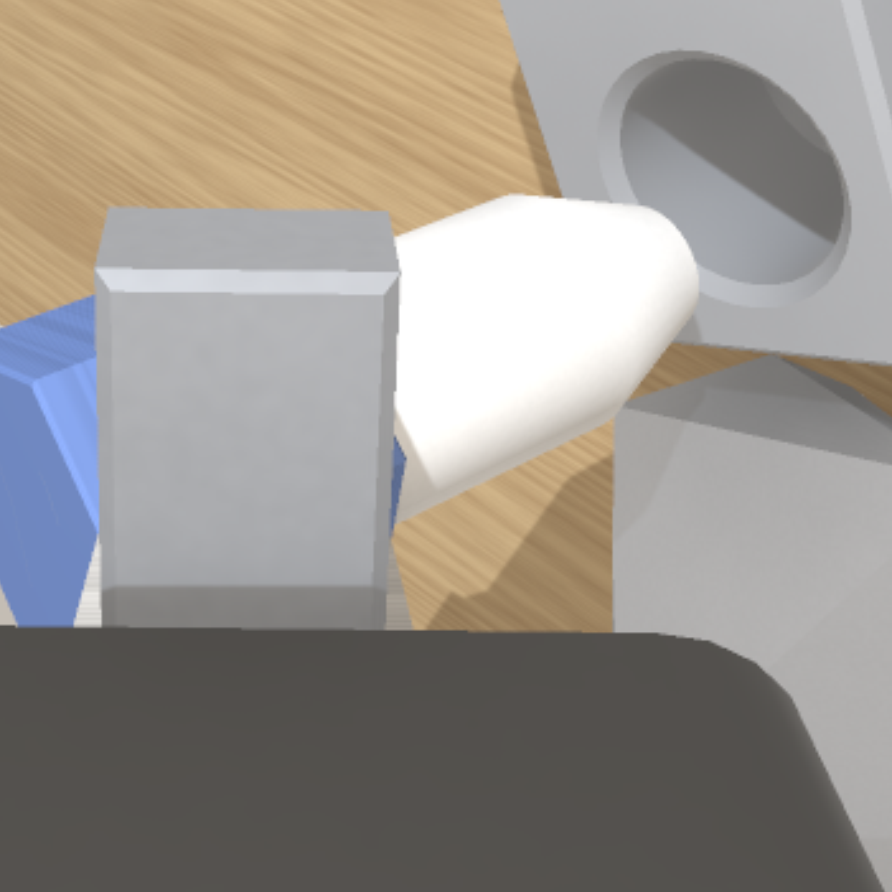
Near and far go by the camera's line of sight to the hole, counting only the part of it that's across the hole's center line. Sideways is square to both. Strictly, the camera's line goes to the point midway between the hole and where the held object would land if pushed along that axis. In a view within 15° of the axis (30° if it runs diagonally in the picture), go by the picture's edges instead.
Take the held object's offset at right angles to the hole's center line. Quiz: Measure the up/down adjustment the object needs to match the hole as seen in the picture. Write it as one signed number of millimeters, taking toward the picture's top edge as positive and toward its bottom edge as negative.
+3 mm
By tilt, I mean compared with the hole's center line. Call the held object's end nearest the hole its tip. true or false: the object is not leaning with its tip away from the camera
true
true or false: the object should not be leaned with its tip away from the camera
false
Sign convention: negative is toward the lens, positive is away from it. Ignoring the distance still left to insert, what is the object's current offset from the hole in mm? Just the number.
6
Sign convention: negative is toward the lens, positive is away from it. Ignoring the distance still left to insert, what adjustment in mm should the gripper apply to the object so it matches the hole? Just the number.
-6
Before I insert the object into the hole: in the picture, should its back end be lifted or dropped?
Dropped
